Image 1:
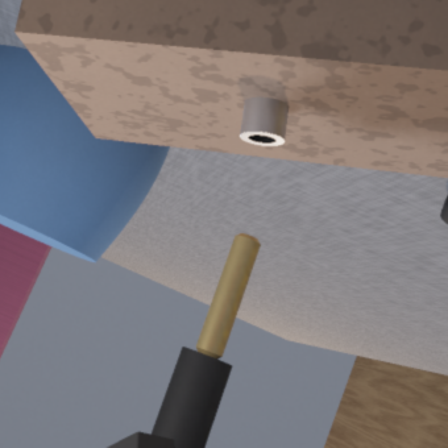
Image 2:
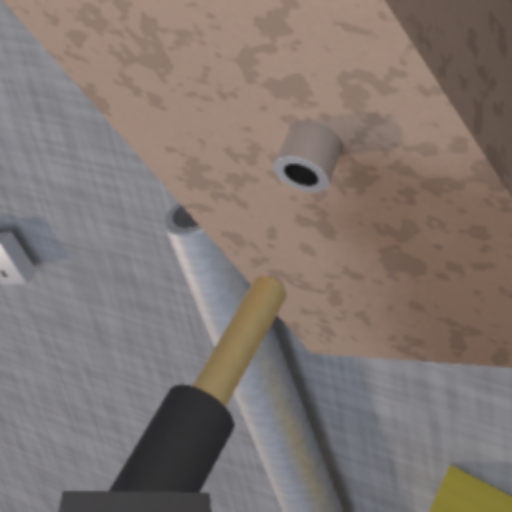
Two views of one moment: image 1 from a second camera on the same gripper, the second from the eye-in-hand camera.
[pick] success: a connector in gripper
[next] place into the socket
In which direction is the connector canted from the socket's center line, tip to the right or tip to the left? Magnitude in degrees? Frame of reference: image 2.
right, 7°

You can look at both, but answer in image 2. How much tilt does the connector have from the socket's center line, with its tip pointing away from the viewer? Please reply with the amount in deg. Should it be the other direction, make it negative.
10

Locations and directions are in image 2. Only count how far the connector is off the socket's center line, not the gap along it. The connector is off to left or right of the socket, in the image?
Right

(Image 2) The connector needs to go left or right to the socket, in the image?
Left

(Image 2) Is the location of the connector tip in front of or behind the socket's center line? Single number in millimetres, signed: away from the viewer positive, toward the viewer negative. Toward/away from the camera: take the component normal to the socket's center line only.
-1

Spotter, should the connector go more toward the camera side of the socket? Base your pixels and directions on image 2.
No

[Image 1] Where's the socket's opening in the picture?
(262, 138)

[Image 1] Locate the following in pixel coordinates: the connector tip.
(249, 236)

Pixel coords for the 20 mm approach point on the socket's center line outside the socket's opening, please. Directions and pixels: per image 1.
(245, 267)

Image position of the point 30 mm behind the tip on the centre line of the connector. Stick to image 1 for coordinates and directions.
(177, 441)

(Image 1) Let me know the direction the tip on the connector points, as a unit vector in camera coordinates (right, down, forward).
[0.35, -0.90, 0.26]

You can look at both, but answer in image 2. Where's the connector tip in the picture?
(272, 285)

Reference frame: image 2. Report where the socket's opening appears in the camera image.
(301, 174)

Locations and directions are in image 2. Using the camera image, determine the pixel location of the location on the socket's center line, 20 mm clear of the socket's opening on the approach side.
(243, 316)

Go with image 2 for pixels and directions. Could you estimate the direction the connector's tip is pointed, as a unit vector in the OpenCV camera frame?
[0.49, -0.58, 0.65]

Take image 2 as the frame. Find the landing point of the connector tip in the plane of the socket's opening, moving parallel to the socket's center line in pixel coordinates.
(316, 174)

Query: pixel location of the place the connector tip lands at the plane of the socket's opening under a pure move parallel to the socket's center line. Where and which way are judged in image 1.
(262, 134)
